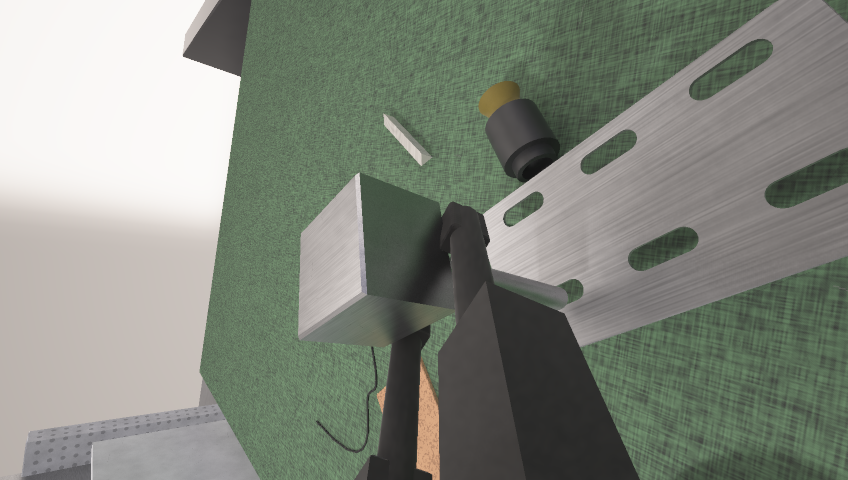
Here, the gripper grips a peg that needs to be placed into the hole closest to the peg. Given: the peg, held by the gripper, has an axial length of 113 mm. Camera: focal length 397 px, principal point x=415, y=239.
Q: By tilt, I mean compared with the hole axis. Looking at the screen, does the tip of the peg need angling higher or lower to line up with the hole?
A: Higher
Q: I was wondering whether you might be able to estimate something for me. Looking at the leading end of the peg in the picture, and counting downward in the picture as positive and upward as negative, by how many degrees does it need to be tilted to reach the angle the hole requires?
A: -7°
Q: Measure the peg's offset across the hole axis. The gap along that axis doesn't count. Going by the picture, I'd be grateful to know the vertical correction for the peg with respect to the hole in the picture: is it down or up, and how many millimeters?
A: Up, 4.4 mm
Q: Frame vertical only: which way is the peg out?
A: Toward the bottom
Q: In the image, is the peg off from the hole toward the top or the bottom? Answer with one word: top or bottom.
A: bottom
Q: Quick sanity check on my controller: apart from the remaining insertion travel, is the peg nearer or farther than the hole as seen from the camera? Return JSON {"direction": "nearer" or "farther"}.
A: {"direction": "nearer"}
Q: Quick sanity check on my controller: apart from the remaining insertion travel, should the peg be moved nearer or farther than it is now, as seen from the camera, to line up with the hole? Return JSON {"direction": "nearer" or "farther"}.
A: {"direction": "farther"}
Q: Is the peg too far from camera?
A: No
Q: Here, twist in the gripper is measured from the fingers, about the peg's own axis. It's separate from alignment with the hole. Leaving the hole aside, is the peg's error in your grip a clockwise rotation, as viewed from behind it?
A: Yes
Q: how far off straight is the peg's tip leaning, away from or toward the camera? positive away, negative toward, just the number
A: -2°
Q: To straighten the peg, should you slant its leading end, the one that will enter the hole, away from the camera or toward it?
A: away
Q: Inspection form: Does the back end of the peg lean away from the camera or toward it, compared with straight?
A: The back end leans 2° away from the camera.
